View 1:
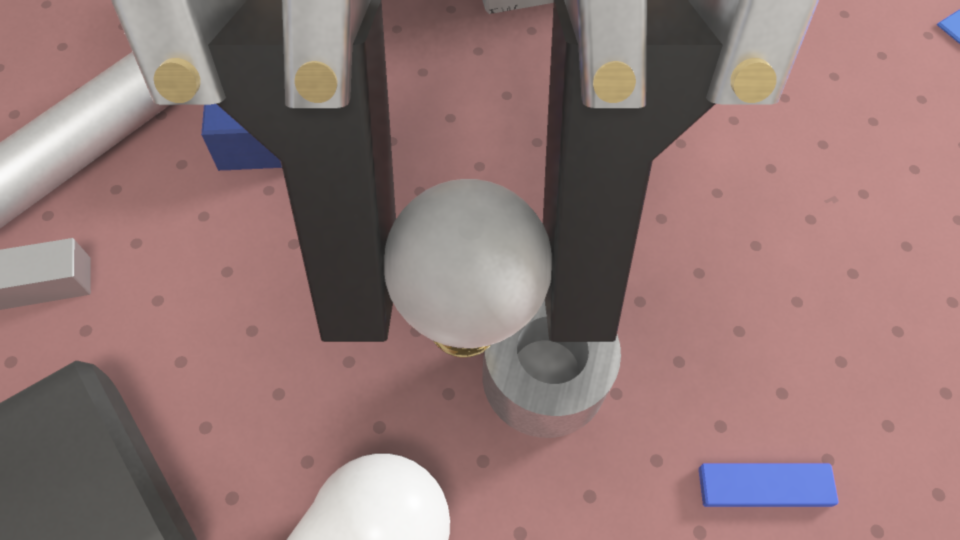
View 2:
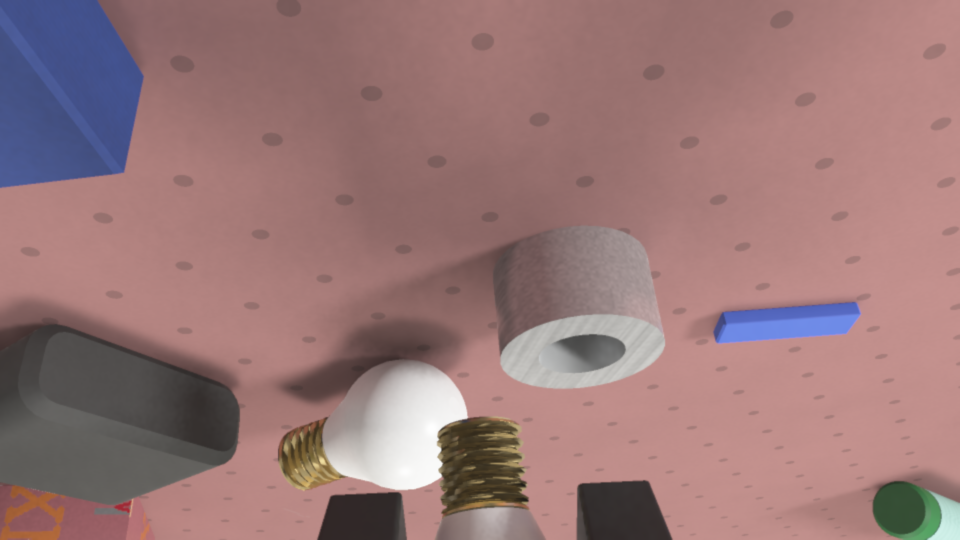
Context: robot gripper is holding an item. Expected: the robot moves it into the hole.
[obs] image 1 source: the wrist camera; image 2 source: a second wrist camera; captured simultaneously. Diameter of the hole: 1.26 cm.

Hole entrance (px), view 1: (552, 349)
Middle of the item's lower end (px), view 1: (463, 323)
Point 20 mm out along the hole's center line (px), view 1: (566, 303)
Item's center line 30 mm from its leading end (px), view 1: (469, 251)
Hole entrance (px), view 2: (582, 354)
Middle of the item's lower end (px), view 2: (478, 429)
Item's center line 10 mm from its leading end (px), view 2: (484, 502)
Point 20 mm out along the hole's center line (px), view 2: (602, 490)
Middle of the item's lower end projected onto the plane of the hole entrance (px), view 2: (473, 361)
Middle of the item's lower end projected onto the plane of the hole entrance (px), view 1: (462, 346)

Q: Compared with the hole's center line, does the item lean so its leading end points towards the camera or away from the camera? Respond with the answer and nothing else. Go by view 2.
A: Towards

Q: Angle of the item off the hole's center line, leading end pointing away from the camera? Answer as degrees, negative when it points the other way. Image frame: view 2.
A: -4

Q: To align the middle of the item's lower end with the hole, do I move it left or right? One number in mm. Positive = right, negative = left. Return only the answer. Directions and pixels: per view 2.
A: 15.7

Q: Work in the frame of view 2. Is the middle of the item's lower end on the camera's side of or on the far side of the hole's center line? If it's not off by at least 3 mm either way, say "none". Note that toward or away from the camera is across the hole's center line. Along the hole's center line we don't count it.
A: none

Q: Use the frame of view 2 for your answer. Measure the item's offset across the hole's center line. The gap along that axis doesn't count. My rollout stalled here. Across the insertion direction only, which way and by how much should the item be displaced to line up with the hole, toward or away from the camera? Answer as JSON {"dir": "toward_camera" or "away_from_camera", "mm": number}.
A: {"dir": "away_from_camera", "mm": 1.5}
